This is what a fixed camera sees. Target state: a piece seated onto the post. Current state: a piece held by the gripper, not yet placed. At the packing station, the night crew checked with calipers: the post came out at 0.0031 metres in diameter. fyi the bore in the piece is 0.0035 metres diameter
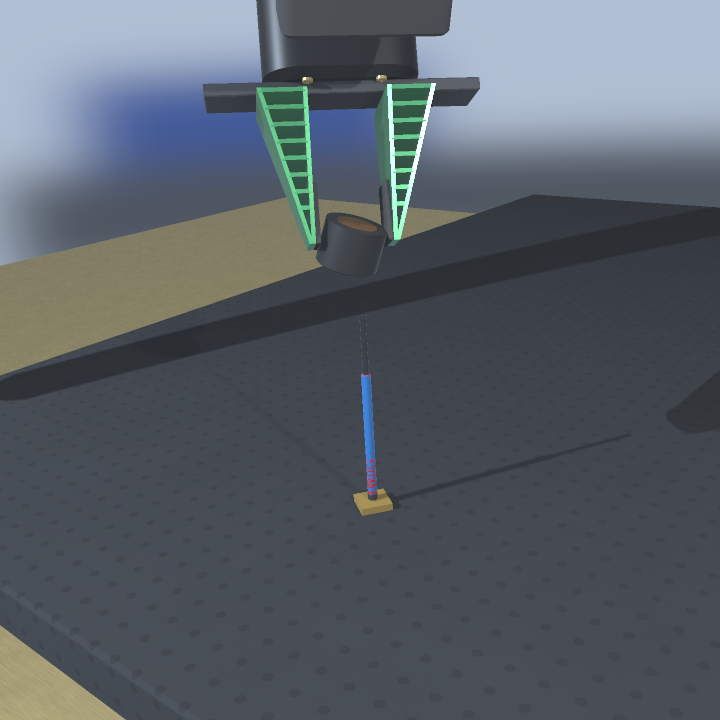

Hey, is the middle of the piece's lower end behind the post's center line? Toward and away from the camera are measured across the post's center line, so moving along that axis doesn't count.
no
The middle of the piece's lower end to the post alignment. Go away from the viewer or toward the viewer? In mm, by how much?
3.4 mm away
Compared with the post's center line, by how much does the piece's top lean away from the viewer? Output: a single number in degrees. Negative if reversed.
-4
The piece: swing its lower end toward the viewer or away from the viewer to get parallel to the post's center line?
toward
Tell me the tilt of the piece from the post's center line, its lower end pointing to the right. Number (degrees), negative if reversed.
-18
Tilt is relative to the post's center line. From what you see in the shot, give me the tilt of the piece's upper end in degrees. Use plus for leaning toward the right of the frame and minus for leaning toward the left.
18°
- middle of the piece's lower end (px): (345, 265)
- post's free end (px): (362, 314)
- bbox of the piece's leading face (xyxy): [315, 253, 375, 278]
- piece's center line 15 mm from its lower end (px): (353, 236)
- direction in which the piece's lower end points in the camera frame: [-0.26, 0.88, 0.40]
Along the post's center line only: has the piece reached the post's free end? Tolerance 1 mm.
no
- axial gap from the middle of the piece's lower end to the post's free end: 25.9 mm
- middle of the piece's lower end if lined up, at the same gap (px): (359, 263)
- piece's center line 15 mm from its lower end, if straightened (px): (343, 234)
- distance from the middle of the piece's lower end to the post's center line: 7.6 mm
